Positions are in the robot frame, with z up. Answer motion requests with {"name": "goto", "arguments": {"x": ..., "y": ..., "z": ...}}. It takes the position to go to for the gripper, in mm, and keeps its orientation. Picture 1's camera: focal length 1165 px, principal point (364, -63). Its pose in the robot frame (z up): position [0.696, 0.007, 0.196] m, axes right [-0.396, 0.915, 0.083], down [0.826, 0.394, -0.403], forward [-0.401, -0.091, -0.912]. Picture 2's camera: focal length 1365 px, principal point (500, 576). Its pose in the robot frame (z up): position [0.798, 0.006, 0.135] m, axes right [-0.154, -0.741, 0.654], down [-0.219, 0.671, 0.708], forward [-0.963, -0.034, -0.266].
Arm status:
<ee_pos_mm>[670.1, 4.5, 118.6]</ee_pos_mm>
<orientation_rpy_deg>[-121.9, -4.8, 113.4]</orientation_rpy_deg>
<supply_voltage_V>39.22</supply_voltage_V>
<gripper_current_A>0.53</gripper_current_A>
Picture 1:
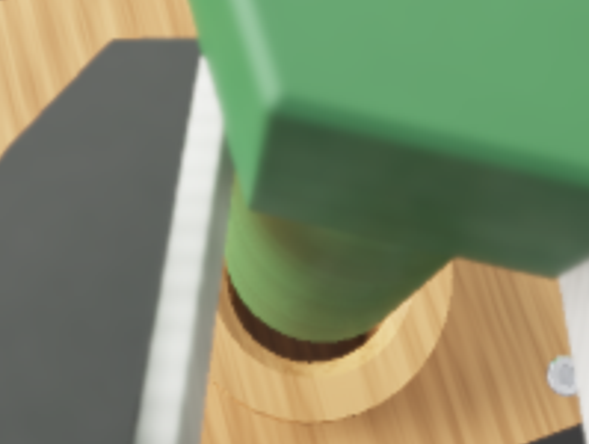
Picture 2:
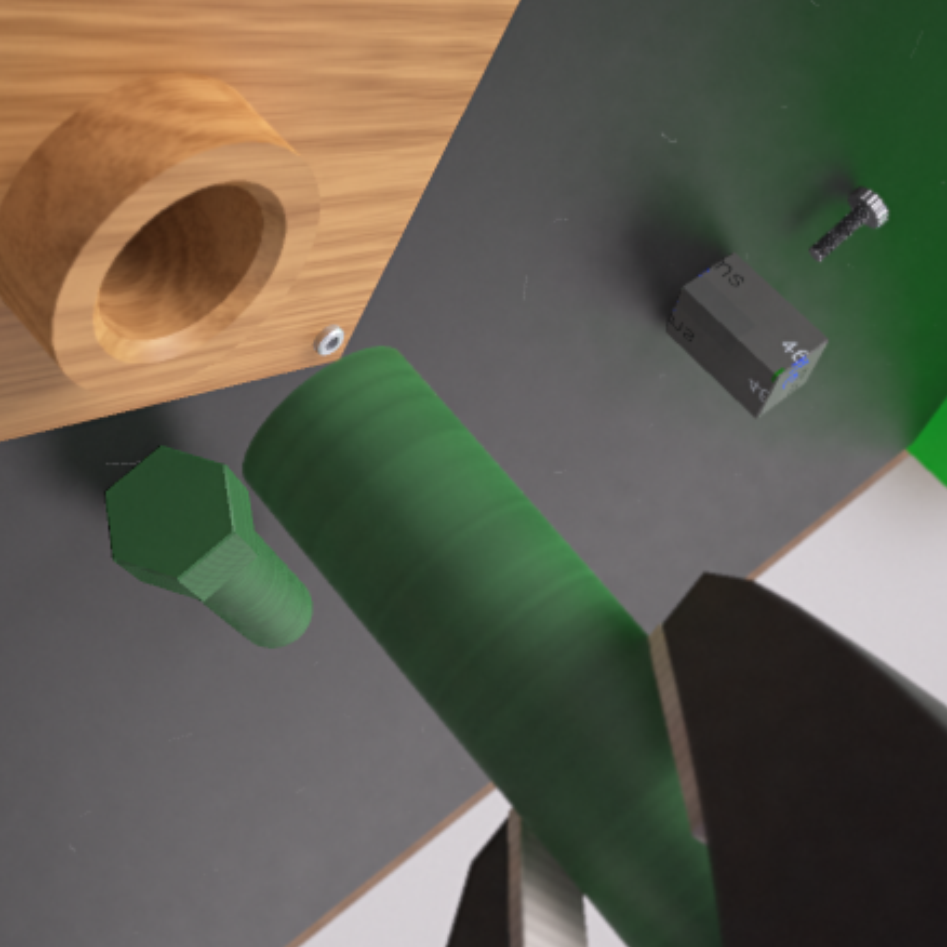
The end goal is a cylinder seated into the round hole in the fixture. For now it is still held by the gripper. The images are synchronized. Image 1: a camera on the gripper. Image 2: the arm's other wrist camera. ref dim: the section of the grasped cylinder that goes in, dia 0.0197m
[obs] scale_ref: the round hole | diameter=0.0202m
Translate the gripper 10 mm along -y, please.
{"name": "goto", "arguments": {"x": 670.1, "y": -5.5, "z": 118.6}}
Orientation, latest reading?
[-121.9, -4.8, 113.4]
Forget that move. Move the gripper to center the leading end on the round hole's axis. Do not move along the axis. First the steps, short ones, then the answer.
Now at [670.1, 4.5, 118.6]
Move by [0.1, 0.0, 0.0]
x: 670.1 + 0.1 = 670.2
y: 4.5 + 0.0 = 4.5
z: 118.6 + 0.0 = 118.6
=> {"name": "goto", "arguments": {"x": 670.2, "y": 4.5, "z": 118.6}}
